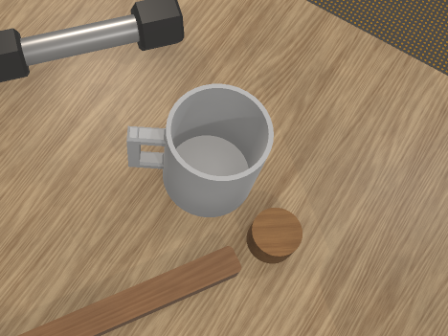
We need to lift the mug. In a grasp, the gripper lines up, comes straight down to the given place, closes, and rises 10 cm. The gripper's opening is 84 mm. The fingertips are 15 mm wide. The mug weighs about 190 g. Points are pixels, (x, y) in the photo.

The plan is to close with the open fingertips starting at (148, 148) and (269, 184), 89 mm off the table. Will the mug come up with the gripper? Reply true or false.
false
